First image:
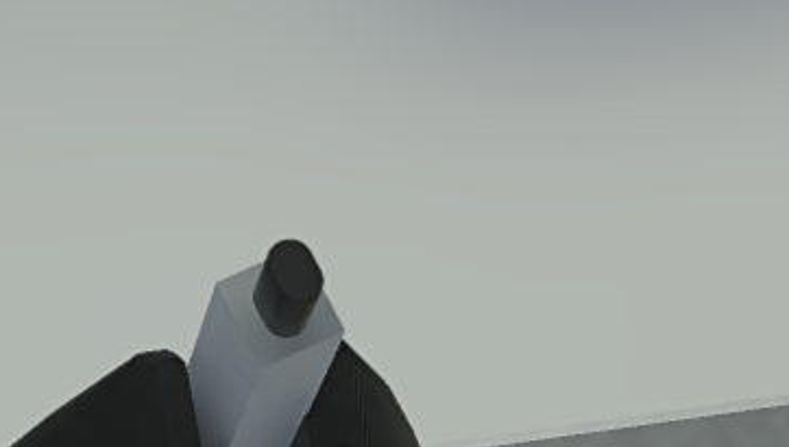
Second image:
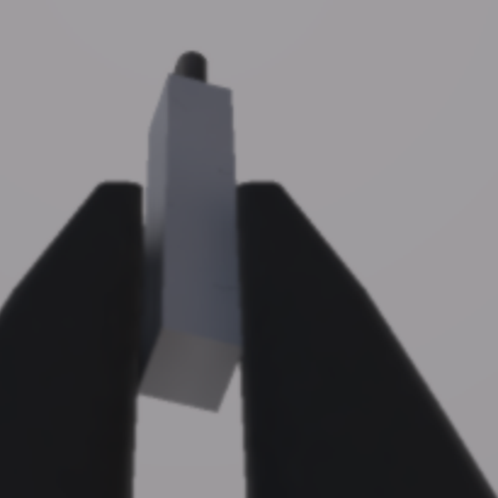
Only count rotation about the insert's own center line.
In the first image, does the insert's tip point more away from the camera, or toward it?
toward

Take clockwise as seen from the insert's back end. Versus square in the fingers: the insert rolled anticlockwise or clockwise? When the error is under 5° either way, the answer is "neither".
clockwise

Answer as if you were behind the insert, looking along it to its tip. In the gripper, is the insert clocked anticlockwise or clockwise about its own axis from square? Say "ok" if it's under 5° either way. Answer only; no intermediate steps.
clockwise
